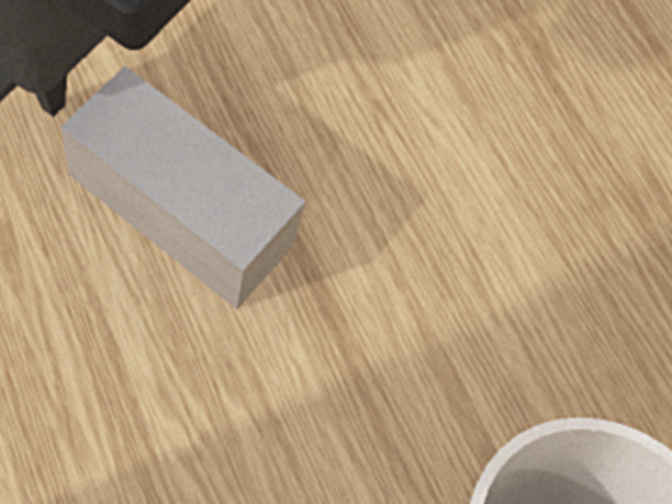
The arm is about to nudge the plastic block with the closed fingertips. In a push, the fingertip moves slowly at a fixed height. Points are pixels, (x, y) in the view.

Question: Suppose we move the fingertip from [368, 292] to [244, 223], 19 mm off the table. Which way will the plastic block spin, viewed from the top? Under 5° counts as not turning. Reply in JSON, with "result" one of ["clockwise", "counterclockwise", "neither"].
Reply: {"result": "neither"}
